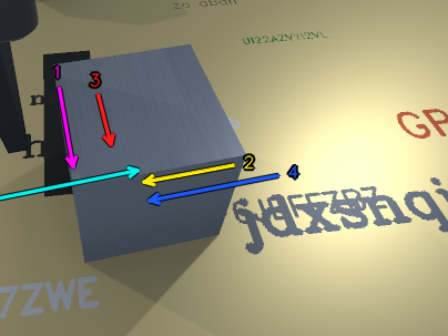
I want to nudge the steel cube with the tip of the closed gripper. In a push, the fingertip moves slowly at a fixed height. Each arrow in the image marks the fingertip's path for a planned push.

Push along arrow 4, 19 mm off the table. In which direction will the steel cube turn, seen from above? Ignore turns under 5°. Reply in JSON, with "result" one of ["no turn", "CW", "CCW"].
{"result": "CW"}

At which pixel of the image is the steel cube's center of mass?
[138, 152]

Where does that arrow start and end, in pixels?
From [277, 175] to [149, 200]
